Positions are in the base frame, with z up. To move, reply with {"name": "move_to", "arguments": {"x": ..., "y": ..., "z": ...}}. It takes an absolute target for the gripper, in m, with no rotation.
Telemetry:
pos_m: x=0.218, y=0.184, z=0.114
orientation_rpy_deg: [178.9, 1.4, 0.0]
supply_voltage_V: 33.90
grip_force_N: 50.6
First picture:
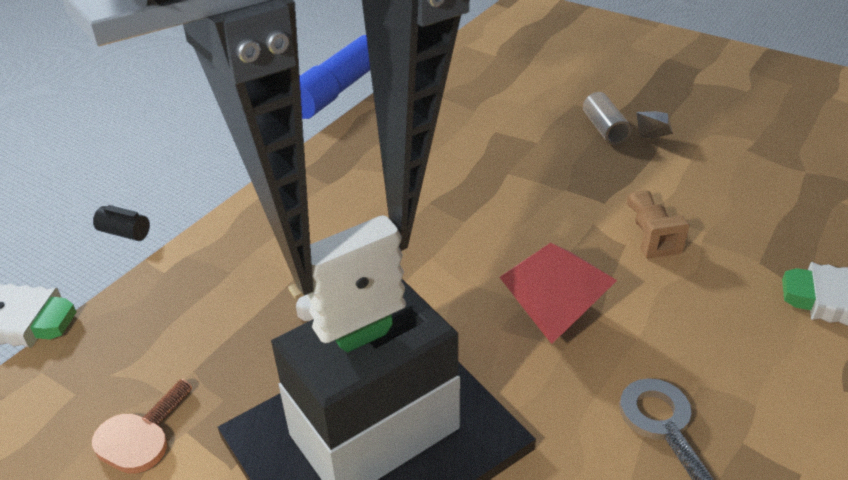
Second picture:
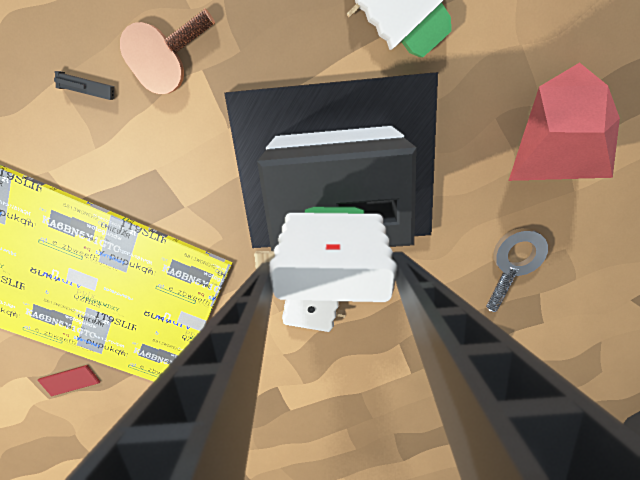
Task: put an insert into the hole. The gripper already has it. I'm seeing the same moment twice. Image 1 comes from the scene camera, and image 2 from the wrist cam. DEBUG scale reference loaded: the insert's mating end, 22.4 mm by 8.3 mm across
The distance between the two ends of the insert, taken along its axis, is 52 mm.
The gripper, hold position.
{"name": "move_to", "arguments": {"x": 0.218, "y": 0.184, "z": 0.114}}
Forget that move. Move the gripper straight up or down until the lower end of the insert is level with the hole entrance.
{"name": "move_to", "arguments": {"x": 0.218, "y": 0.184, "z": 0.113}}
